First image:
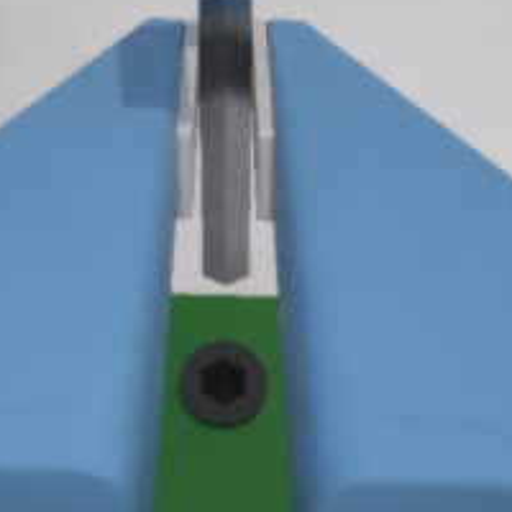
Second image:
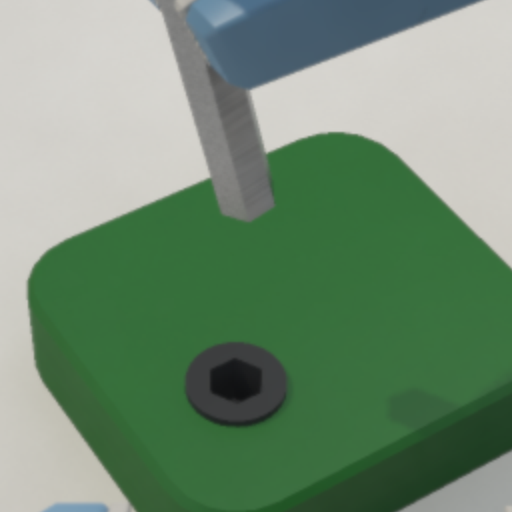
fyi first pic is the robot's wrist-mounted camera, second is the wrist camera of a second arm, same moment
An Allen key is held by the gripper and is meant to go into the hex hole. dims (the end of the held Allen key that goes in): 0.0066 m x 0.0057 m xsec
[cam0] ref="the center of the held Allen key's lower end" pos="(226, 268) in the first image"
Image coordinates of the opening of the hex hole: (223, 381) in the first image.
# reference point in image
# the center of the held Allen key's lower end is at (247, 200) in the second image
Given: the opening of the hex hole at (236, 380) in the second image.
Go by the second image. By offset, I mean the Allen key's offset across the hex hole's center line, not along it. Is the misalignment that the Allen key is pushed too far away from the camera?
Yes
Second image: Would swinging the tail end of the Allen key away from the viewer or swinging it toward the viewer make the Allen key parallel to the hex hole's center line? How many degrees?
Away, 8°
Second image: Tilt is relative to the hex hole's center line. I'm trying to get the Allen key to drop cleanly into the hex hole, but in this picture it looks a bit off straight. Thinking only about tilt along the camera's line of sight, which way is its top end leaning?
Toward the camera
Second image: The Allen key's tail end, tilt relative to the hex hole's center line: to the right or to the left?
Left
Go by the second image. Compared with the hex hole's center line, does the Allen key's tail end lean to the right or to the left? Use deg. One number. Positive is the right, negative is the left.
-11
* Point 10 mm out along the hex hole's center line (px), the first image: (223, 343)
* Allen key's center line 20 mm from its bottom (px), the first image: (225, 138)
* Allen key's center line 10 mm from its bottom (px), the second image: (231, 140)
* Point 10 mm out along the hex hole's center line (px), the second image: (237, 326)
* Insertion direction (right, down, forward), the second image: [-0.01, 0.64, 0.77]
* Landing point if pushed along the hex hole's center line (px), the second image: (242, 376)
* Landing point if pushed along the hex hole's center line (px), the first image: (225, 387)
